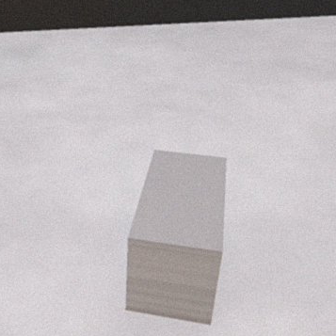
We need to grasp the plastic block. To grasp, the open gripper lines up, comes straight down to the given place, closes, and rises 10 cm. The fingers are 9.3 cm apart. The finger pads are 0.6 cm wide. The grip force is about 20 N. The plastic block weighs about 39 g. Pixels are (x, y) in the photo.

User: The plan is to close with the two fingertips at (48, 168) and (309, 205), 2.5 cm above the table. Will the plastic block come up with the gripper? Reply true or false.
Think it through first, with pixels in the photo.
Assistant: Way in: clear.
The fingers overlap it by 0.5 cm from their tips.
Width at the pads: 2.7 cm
Once gripped, the pads press on it about 5° from head-on.
Weight: about 39 g
Center of mass: (179, 228), 1.0 cm horizontally from the middle of where it's gripped
The pads can hold that.
Answer: true
